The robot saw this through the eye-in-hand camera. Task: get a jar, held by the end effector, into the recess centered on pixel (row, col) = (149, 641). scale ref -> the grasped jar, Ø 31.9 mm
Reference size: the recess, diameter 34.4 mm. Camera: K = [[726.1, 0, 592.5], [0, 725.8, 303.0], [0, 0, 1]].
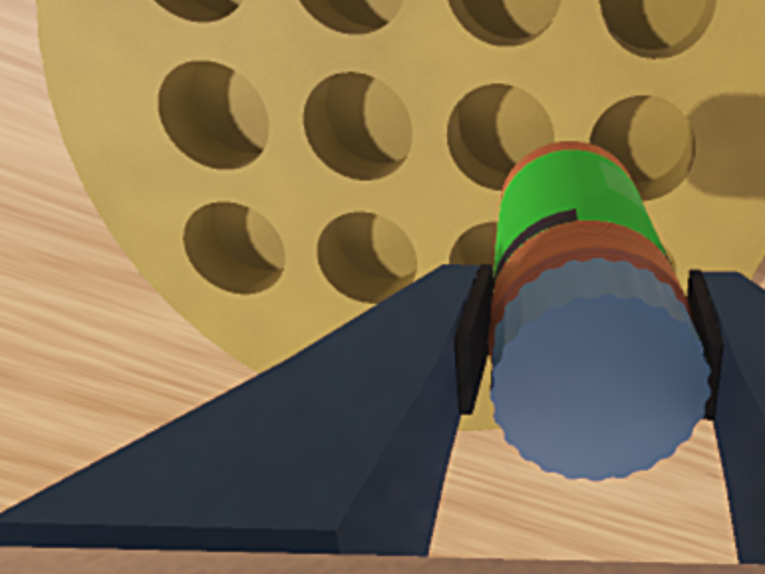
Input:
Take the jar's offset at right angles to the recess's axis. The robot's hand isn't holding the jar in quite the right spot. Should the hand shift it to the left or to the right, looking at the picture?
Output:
It should shift it to the right.
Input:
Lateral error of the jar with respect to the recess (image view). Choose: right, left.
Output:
Left
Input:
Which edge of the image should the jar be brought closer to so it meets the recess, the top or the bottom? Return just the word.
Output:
bottom
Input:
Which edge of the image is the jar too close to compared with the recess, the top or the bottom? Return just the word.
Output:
top
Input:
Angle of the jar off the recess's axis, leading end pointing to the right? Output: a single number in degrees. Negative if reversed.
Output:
-5.4
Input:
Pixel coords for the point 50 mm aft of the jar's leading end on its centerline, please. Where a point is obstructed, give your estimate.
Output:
(585, 299)
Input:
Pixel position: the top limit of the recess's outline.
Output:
(643, 95)
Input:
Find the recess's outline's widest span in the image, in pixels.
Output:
108 px
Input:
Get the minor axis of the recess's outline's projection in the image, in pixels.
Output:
105 px
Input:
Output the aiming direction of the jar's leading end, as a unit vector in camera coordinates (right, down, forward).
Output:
[-0.09, -0.44, 0.89]
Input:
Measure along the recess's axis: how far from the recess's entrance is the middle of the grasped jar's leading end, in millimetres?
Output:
Hard to tell from nearly end-on: probably 64 to 89 mm. A side view would help.
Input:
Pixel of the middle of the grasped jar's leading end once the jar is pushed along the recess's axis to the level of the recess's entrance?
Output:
(576, 136)
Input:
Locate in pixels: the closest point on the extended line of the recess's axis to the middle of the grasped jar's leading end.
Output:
(656, 223)
